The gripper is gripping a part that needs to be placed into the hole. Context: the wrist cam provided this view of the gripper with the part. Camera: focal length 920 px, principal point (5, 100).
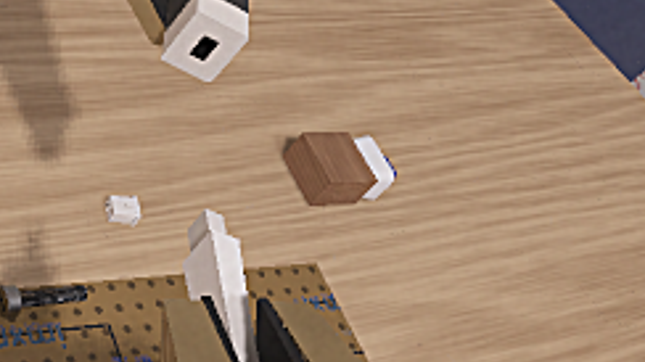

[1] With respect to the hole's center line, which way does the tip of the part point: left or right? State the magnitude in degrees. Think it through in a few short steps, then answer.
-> Tip at (204, 222)
20 mm back along its center line: (221, 311)
If it were straight, that would be at (198, 318)
The difference has a component of 22.1 px right
At about 6.57 px/mm, that's 22.1 / 6.57 = 3.4 mm
Its tail end leans asin(3.4 / 20) = 10° that way, so its tip points left
So: 10 deg left

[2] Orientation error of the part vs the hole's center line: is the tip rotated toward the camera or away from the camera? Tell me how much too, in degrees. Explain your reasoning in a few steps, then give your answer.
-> Tip at (204, 222)
20 mm back along its center line: (221, 311)
If it were straight, that would be at (198, 318)
The difference has a component of 7.2 px toward the camera
At about 3.82 px/mm, that's 7.2 / 3.82 = 1.9 mm
Its tail end leans asin(1.9 / 20) = 5° that way, so its tip points away from the camera
So: 5 deg away

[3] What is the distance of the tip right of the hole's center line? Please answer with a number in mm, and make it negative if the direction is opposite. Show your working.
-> Tip at (204, 222), hole at (204, 48)
Gap along the axis ≈ 47.6 mm
Pushed straight in, it lands at (214, 51)
Its miss has a component of 10.9 px right
Scale that way ≈ 4.86 px/mm
Offset = 10.9 / 4.86 = 2.2 mm
So: 2.2
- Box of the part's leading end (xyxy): [186, 207, 222, 236]
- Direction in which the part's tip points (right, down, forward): [0.04, -0.59, 0.81]
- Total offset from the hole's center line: 2.4 mm
